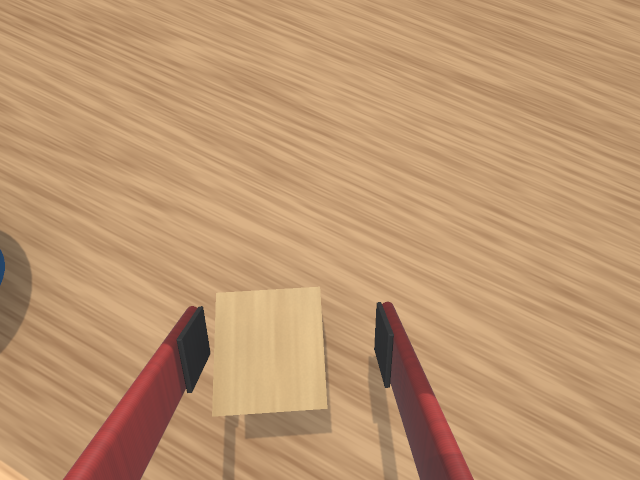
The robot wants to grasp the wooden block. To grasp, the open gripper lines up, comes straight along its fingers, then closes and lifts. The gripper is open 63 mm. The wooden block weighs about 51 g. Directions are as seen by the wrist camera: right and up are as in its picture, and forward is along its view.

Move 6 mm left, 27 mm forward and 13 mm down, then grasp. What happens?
It's held firmly, and lifts cleanly.

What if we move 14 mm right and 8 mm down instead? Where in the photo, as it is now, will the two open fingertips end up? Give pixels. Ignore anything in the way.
(244, 351) and (411, 347)

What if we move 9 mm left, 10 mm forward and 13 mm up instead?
(195, 290) and (349, 286)

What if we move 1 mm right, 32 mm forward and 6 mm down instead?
(233, 321) and (364, 318)
